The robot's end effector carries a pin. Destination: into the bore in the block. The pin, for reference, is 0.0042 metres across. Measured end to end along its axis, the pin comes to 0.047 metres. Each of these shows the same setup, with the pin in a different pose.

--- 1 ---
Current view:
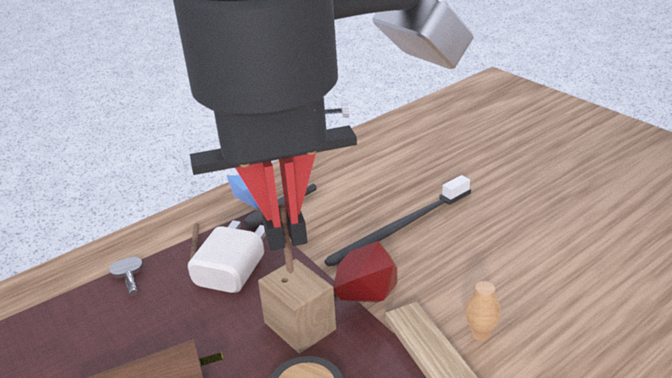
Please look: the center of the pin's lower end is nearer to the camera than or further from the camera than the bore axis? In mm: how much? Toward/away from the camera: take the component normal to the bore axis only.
3.5 mm nearer
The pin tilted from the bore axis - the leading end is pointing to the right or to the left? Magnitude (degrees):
1 degree right

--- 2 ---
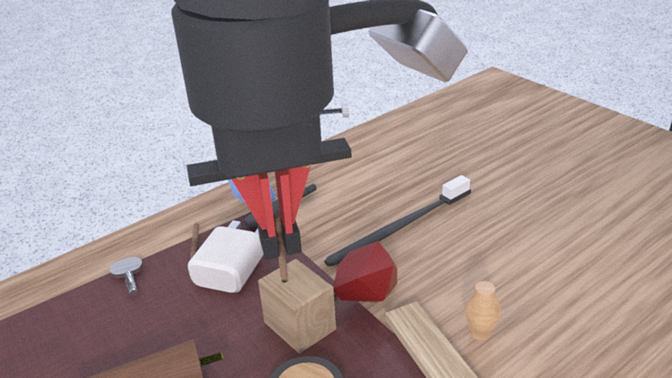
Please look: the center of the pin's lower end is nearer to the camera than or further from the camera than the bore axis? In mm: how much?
0.0 mm
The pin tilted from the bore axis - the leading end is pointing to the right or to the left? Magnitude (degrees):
0 degrees

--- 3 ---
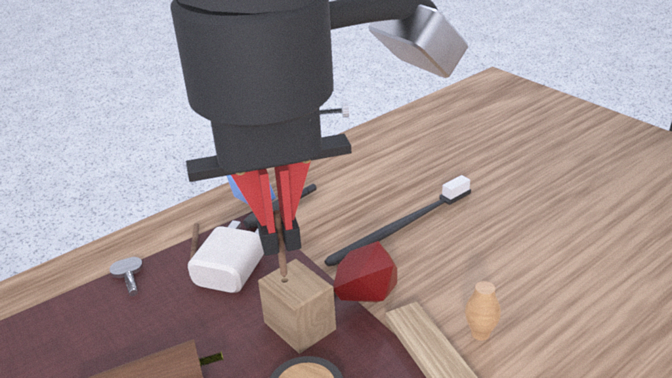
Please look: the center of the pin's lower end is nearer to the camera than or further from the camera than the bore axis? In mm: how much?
0.0 mm
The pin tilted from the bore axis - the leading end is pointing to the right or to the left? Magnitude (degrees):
0 degrees

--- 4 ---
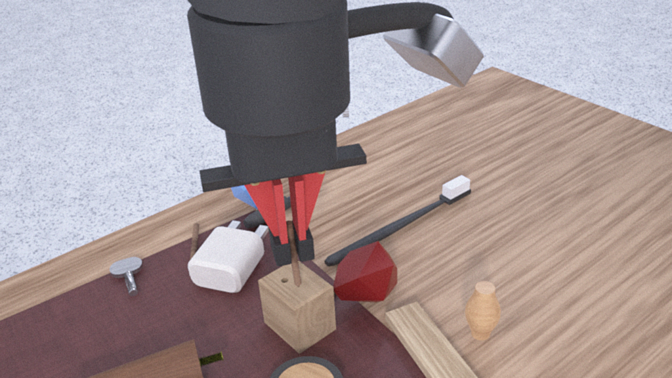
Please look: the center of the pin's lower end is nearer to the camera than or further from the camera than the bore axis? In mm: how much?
7.2 mm nearer
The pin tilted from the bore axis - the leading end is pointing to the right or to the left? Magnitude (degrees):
2 degrees right
